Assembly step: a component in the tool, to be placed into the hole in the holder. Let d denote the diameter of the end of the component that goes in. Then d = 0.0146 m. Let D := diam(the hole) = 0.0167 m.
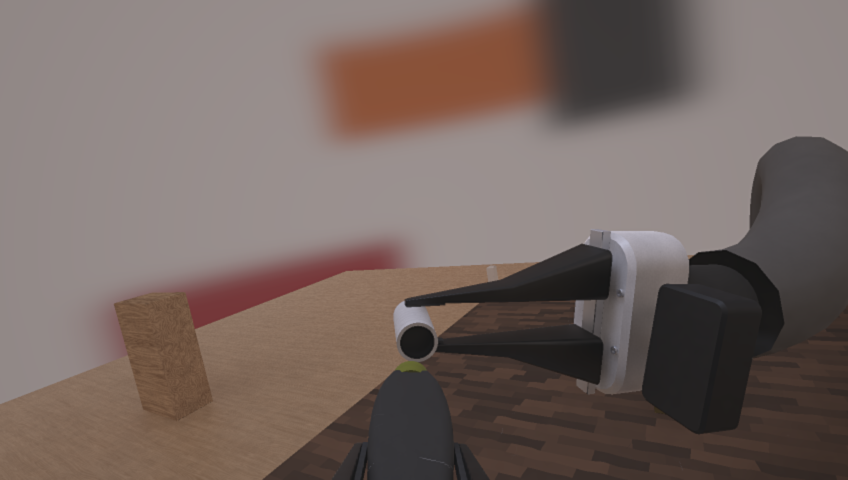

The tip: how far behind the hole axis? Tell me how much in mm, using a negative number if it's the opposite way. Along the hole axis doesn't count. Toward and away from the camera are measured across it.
+1
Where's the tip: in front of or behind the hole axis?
Behind
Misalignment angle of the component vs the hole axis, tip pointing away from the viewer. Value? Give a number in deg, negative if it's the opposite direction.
+1
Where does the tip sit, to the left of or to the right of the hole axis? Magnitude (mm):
Left, 6 mm
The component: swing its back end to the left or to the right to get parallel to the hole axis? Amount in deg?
Right, 5 degrees
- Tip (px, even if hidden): [410, 374]
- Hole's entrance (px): [417, 342]
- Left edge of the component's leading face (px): [396, 377]
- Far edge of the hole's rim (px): [420, 358]
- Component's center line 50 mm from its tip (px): [410, 457]
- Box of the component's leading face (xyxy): [396, 361, 424, 387]
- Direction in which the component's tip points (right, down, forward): [-0.03, -0.14, 0.99]
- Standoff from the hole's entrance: 26 mm
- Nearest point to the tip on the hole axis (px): [423, 367]
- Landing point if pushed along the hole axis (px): [406, 348]
